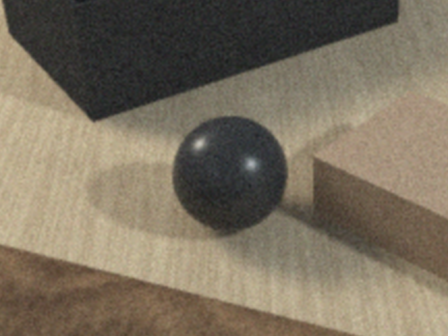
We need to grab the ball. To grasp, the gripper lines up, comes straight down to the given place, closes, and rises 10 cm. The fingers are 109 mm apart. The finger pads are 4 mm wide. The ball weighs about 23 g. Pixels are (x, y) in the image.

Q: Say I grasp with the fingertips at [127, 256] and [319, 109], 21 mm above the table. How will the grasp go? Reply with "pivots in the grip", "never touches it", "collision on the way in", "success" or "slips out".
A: success
